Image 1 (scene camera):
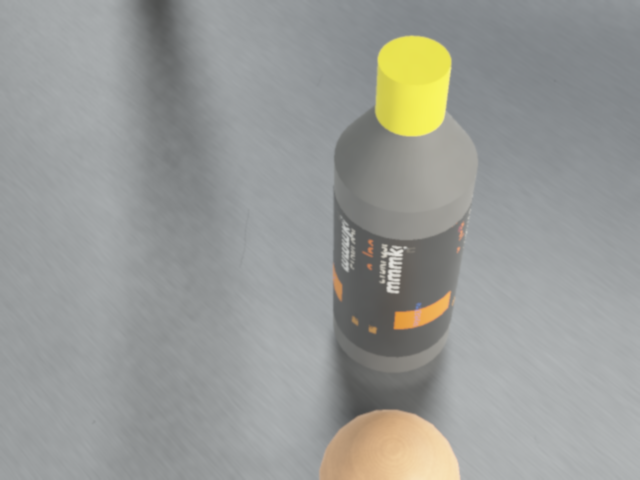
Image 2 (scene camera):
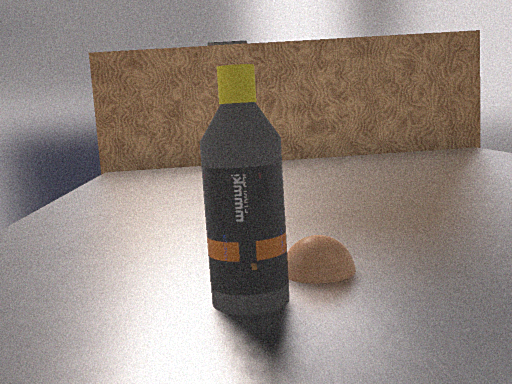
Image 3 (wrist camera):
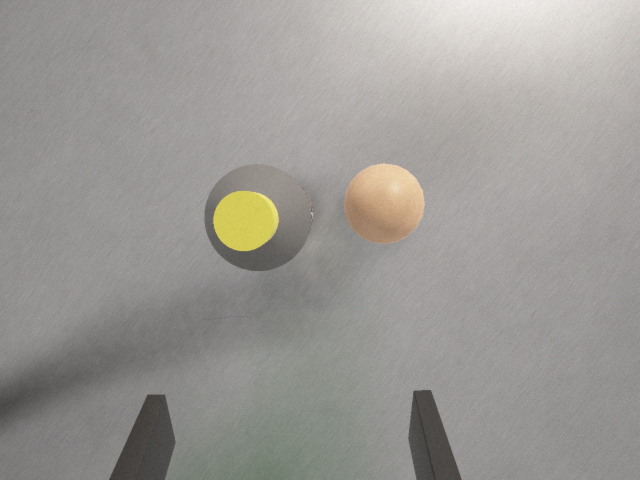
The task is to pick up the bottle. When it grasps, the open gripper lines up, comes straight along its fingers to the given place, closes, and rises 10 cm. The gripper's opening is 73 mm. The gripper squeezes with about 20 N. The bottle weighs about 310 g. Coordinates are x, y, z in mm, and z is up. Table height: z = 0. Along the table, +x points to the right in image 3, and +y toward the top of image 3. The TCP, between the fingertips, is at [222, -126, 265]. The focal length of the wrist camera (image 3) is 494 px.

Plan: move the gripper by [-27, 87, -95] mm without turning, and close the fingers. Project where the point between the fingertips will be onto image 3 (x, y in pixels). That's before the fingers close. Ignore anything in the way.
[244, 159]

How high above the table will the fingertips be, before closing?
171 mm

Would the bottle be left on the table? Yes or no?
Yes
